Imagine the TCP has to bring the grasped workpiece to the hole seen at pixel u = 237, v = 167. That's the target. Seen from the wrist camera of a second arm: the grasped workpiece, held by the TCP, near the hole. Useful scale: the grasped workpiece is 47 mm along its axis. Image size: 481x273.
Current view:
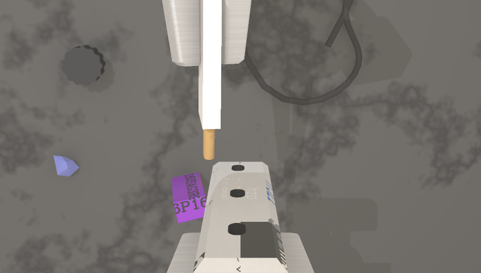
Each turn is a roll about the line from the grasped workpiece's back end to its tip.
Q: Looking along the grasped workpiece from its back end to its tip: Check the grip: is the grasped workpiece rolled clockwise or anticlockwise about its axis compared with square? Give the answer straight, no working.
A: clockwise
